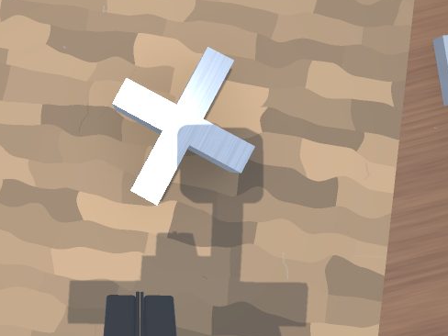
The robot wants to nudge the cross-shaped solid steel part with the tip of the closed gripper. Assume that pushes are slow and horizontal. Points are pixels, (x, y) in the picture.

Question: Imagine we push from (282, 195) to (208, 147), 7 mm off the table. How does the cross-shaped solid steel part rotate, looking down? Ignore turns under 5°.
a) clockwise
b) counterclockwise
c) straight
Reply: c
